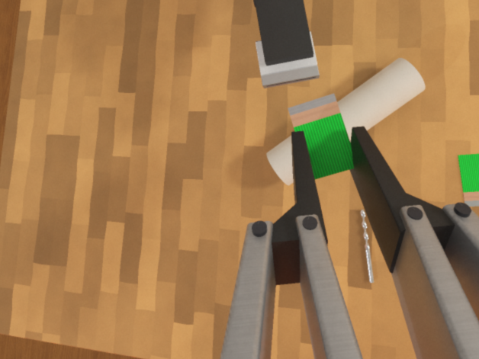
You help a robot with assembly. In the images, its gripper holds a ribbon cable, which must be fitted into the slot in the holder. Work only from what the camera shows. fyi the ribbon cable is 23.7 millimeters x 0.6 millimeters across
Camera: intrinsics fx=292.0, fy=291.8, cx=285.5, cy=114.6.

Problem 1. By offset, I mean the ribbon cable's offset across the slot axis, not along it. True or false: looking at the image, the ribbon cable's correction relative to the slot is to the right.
False
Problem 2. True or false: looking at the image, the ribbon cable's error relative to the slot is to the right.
True
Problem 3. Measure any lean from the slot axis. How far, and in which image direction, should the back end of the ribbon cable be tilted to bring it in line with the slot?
6° to the left
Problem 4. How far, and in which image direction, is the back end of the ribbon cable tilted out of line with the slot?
6° to the right
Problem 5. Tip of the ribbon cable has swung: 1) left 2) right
1
